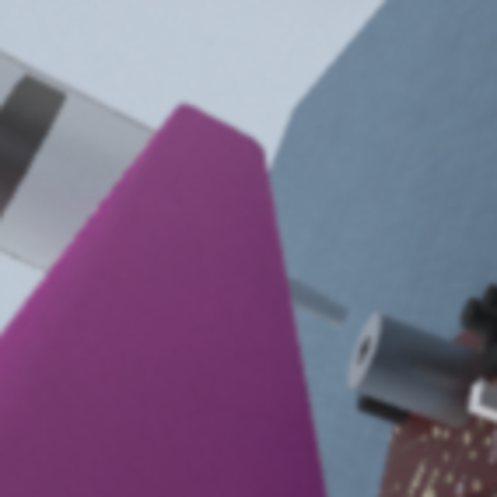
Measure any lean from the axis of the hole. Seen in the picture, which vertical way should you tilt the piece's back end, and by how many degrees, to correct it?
Down, 4.6°

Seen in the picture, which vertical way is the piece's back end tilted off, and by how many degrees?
Up, 4.6°

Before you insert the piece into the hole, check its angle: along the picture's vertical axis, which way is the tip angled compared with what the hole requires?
Down

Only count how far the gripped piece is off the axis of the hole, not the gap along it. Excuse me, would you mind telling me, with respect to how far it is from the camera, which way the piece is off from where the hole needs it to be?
Too far from the camera

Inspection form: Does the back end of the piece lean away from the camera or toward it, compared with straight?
The back end leans 5.9° toward the camera.

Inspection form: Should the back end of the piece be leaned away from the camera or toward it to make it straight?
The back end should be leaned 5.9° away from the camera.

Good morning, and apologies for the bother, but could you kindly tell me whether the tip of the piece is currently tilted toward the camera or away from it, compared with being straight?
Away

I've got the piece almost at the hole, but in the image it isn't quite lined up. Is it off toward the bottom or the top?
top

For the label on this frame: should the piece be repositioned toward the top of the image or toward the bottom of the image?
Bottom

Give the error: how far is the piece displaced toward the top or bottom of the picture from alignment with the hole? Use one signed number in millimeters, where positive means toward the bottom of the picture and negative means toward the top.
-3 mm
